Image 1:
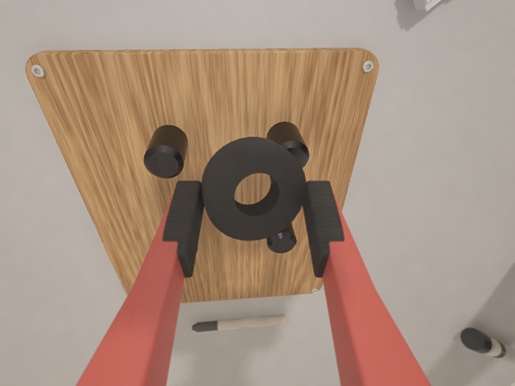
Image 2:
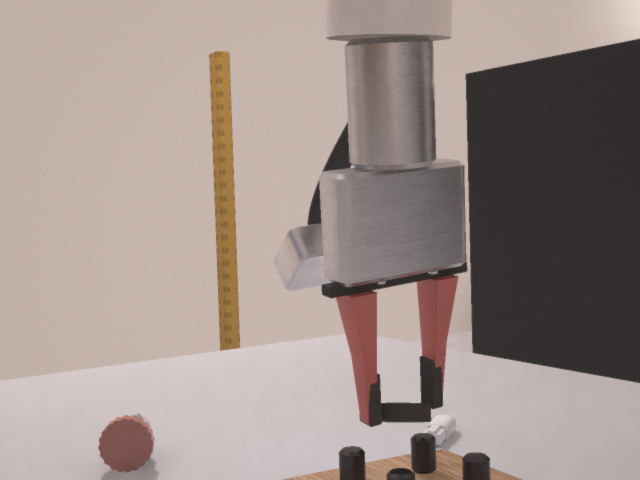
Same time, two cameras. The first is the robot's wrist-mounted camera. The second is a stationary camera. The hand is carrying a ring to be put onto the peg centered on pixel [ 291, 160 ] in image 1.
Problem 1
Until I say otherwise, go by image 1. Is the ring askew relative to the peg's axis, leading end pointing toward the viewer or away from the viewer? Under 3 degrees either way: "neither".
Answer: away
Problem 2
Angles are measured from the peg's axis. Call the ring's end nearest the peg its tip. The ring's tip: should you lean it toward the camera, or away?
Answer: toward
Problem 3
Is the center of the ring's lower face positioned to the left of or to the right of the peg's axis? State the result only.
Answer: left
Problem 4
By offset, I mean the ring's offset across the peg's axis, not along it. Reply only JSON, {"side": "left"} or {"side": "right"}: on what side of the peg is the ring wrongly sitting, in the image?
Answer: {"side": "left"}
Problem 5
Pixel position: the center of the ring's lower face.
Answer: (250, 184)
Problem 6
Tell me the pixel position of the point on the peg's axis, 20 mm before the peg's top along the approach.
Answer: (303, 192)
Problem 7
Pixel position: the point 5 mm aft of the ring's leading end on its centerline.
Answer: (253, 190)
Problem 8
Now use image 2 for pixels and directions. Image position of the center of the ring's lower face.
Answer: (400, 421)
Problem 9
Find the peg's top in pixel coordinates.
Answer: (423, 435)
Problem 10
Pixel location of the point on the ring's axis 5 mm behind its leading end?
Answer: (400, 412)
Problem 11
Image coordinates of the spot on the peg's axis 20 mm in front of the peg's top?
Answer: (422, 400)
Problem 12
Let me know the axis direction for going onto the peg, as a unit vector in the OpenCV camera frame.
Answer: [0.03, 1.00, 0.04]
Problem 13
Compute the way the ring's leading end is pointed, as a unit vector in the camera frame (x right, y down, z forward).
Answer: [-0.01, 0.97, -0.25]
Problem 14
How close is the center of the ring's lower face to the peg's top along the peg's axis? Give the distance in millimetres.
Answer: 11 mm
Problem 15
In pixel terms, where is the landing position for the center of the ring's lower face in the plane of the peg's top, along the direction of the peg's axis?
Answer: (401, 440)
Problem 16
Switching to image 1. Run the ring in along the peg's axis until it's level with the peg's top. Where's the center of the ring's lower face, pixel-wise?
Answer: (247, 167)
